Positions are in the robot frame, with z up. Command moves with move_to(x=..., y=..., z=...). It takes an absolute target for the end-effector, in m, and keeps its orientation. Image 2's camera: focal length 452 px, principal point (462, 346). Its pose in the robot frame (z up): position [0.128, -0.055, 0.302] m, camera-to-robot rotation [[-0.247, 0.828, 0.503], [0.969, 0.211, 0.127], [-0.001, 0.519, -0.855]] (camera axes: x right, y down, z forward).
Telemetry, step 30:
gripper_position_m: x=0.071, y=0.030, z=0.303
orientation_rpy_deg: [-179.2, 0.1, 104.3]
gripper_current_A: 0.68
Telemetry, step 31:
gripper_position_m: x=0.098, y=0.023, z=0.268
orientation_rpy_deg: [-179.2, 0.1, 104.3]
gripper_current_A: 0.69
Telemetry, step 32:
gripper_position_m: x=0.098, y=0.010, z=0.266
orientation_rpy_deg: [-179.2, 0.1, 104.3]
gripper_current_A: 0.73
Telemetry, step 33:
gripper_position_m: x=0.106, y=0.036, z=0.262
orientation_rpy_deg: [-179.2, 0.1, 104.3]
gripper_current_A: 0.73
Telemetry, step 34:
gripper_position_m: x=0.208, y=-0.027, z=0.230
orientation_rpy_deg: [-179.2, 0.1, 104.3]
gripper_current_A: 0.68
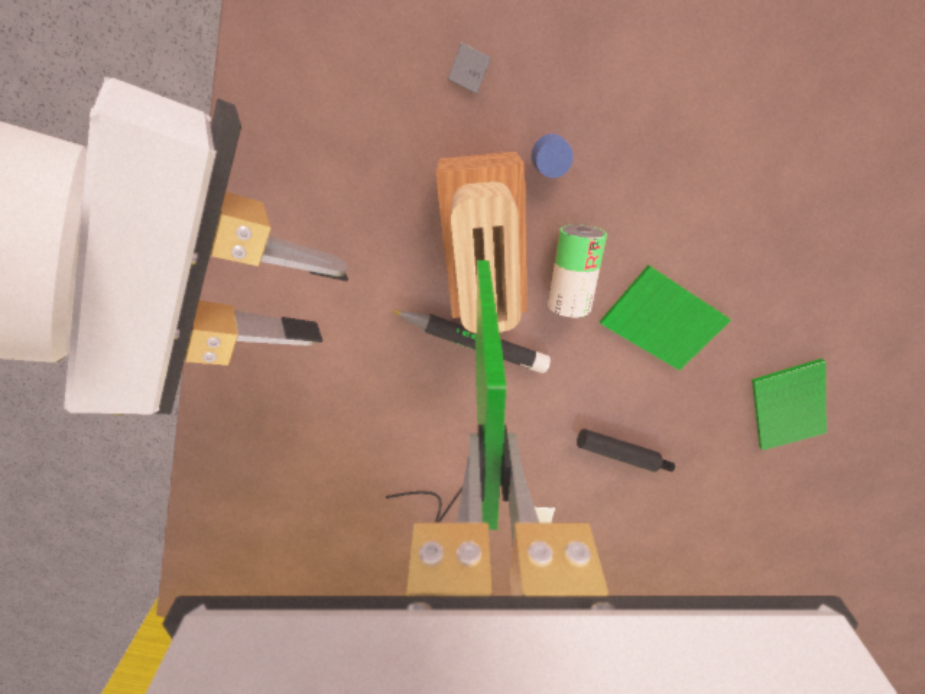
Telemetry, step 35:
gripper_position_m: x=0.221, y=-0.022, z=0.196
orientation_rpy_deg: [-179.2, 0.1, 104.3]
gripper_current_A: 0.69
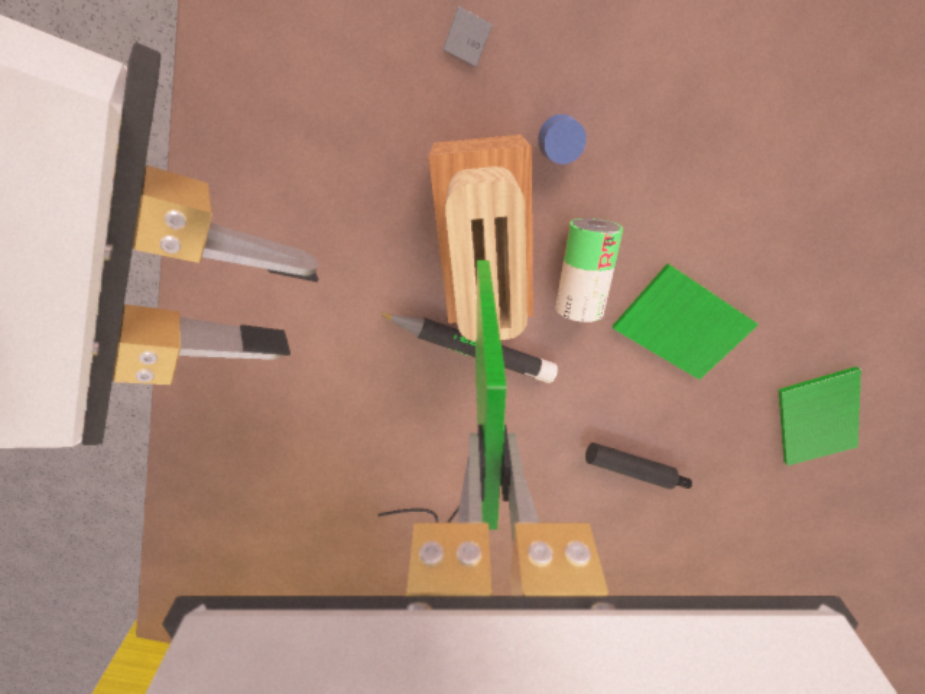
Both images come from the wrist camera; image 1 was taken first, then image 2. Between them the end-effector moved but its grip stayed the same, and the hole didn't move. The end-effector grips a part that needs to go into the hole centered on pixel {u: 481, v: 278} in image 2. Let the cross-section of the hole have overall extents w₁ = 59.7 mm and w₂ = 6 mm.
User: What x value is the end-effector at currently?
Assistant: 0.221
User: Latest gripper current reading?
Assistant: 0.69 A
